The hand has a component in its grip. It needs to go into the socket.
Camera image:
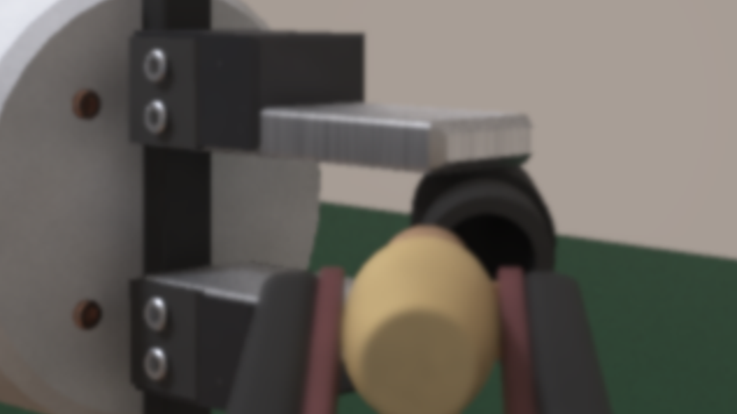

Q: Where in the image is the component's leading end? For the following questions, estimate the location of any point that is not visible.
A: (425, 271)
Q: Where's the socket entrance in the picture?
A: (487, 262)
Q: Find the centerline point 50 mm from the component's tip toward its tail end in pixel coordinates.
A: (421, 323)
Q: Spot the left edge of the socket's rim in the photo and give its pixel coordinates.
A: (437, 262)
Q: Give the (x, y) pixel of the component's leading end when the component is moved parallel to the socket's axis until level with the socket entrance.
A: (425, 258)
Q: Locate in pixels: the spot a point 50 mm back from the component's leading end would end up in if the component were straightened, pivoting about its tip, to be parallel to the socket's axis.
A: (425, 357)
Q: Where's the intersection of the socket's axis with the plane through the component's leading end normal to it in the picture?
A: (490, 275)
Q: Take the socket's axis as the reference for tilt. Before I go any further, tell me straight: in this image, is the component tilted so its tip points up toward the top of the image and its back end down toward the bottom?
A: No
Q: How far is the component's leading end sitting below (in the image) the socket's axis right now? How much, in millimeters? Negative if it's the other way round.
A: -1
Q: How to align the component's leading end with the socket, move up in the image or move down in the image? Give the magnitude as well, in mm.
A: down, 1 mm
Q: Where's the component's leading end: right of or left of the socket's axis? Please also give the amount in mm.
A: left, 8 mm
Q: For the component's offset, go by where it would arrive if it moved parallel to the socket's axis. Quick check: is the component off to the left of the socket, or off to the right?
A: It's off to the left.
